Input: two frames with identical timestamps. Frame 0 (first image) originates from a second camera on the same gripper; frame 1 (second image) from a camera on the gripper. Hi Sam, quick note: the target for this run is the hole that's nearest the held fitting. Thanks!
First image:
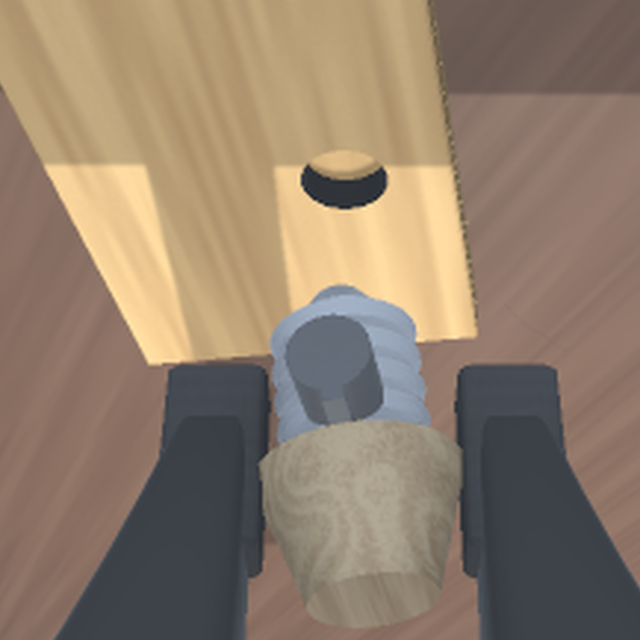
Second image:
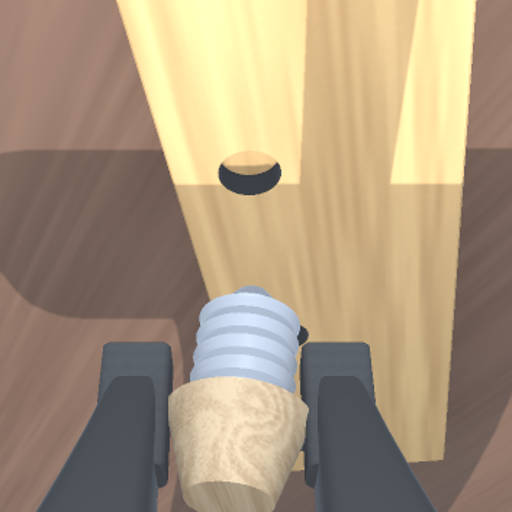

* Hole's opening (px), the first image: (344, 180)
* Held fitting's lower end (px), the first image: (338, 298)
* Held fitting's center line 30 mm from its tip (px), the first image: (366, 542)
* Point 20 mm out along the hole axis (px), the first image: (342, 308)
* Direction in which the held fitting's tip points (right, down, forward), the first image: [-0.10, -0.80, 0.59]
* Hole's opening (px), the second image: (249, 173)
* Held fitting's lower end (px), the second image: (252, 295)
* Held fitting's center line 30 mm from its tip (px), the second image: (233, 461)
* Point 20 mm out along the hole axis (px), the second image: (251, 262)
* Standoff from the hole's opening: 0.0226 m
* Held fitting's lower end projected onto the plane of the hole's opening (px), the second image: (250, 194)
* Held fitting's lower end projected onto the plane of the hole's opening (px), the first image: (341, 151)

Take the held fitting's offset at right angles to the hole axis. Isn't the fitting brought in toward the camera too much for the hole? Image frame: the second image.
No

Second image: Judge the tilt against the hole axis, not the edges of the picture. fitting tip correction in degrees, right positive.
-6.3

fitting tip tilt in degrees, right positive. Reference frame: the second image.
6.3

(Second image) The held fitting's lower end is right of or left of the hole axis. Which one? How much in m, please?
Right, 0.0001 m
